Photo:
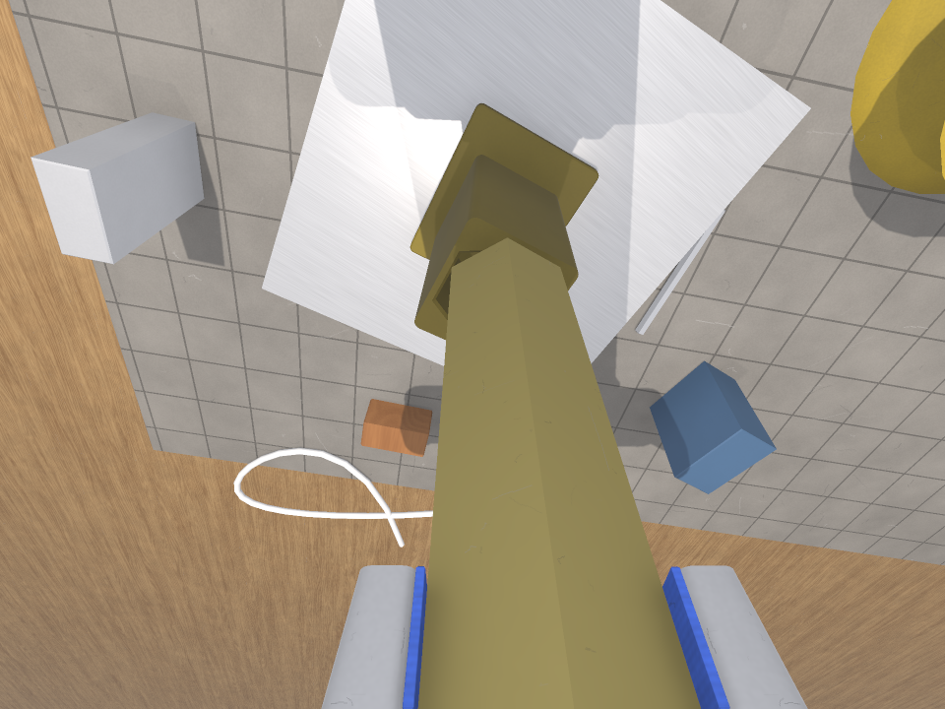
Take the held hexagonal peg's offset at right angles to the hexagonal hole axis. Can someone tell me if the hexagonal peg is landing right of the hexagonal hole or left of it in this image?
It's landing right of it.
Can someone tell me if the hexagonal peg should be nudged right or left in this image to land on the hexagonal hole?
It should be nudged left.
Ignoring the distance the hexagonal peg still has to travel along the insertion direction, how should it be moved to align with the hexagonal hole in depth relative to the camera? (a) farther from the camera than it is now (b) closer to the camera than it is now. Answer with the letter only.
a
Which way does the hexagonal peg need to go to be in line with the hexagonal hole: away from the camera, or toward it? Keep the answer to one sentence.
It needs to go away from the camera.
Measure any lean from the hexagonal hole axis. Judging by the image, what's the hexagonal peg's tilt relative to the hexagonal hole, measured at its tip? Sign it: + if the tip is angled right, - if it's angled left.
-2°
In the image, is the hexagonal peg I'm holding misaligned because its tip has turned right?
No
